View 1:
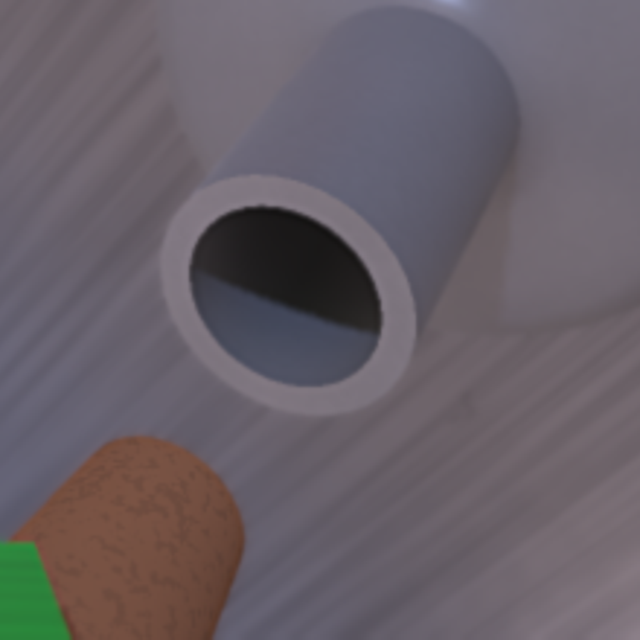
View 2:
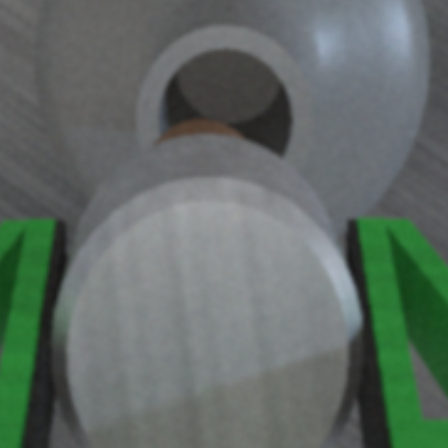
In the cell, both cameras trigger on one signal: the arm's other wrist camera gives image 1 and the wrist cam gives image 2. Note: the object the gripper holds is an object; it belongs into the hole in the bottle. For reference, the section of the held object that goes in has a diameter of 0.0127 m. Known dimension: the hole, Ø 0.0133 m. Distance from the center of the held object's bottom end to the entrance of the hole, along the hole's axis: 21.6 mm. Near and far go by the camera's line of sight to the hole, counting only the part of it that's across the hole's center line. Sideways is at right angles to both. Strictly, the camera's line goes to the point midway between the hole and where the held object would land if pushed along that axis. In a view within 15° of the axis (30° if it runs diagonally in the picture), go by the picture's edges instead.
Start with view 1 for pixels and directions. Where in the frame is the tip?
(160, 516)
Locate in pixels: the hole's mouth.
(283, 297)
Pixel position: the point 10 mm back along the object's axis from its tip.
(88, 629)
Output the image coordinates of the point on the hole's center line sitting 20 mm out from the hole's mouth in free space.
(165, 474)
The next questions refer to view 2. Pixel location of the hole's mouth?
(225, 119)
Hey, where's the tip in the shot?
(200, 183)
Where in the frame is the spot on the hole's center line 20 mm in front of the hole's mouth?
(220, 173)
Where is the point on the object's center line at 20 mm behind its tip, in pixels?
(204, 277)
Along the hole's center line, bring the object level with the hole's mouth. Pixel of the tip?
(209, 124)
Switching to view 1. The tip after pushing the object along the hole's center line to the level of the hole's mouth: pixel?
(287, 319)
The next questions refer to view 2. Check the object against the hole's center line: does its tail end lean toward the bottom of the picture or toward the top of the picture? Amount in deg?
down, 1°
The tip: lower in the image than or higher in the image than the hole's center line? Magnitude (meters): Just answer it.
lower, 0.0004 m
